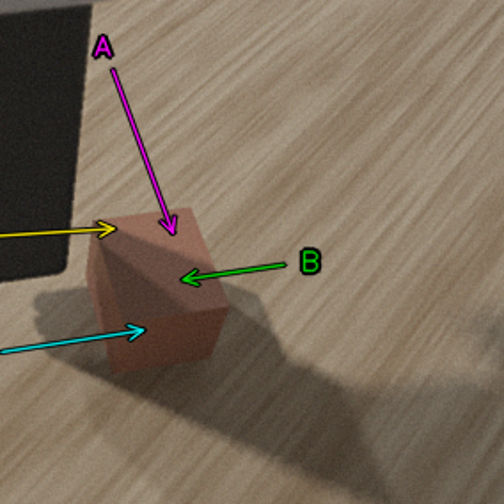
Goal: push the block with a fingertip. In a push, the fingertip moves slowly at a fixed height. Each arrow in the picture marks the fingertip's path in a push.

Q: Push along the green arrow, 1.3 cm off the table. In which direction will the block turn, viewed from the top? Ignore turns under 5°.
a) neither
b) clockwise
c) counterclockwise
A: a

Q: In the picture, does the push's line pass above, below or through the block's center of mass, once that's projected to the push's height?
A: Through it

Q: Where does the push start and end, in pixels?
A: From [284, 264] to [183, 279]
